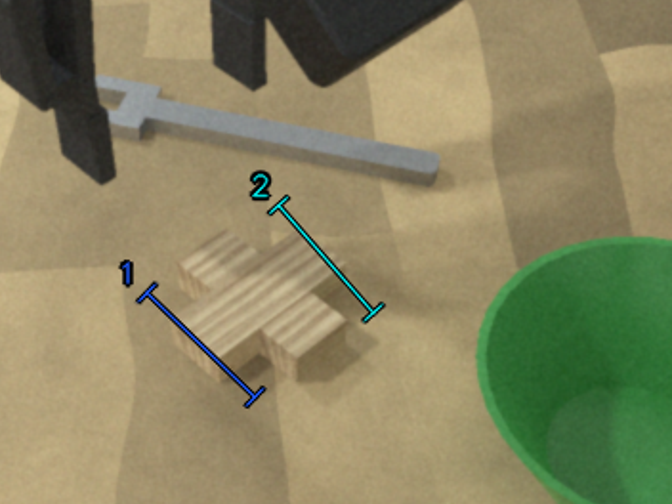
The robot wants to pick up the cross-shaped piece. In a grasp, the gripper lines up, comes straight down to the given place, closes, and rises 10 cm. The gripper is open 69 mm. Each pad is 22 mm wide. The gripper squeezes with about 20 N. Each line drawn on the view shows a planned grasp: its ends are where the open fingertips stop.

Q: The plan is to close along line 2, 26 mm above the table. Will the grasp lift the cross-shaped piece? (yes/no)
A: no
